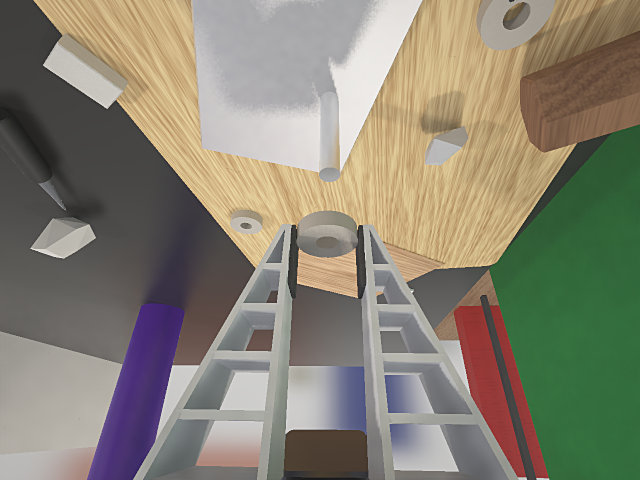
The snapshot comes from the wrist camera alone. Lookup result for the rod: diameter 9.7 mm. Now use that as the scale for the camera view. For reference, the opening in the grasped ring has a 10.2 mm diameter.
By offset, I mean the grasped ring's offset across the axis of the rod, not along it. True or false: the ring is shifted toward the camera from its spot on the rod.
False

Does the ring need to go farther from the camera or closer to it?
Closer to the camera, by 13.1 mm.

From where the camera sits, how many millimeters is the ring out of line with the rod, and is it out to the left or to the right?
1.1 mm, to the left

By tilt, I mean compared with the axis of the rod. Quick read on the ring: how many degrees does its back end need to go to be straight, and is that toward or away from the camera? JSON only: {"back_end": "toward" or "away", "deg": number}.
{"back_end": "away", "deg": 2}

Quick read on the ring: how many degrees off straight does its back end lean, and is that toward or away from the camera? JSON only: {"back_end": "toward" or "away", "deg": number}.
{"back_end": "toward", "deg": 2}

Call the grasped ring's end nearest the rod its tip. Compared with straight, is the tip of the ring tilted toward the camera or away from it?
The tip is tilted 2° away from the camera.
